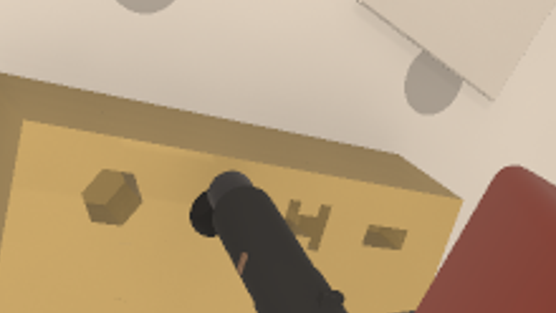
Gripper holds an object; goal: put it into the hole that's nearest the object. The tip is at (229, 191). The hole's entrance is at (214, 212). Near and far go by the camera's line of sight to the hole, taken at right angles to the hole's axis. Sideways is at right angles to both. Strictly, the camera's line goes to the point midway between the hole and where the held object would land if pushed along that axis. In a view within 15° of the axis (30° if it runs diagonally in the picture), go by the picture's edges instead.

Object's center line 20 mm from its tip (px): (259, 242)
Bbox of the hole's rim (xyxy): [189, 187, 237, 237]
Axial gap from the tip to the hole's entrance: 1.7 mm
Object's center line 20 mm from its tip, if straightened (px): (275, 234)
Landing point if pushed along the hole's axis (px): (226, 187)
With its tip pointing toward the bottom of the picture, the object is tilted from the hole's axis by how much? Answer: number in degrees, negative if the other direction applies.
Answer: -8
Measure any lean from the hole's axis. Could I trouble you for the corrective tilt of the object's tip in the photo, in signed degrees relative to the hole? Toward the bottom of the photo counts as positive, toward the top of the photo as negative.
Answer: +8°
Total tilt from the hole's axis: 9°
